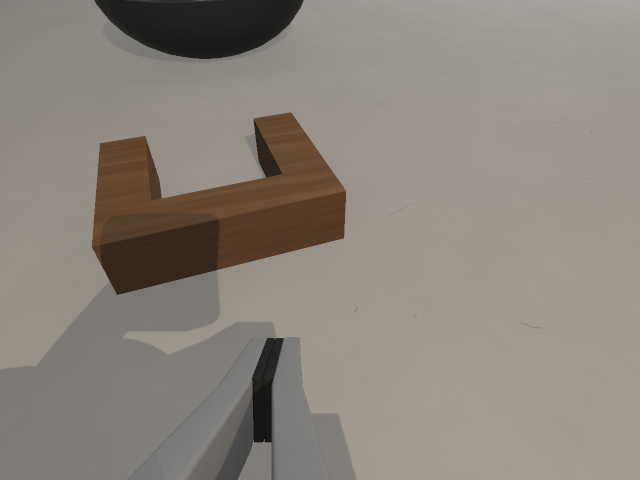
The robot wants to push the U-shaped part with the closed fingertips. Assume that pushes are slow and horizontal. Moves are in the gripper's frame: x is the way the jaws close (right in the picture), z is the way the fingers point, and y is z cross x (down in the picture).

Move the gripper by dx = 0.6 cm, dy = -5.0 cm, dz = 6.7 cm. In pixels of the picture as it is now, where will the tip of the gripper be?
[305, 189]

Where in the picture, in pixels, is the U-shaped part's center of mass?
[220, 198]

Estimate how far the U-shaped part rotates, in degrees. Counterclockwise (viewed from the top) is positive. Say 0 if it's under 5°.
14

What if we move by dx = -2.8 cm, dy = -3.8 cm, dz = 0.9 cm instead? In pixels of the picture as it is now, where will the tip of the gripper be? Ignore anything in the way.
[179, 227]
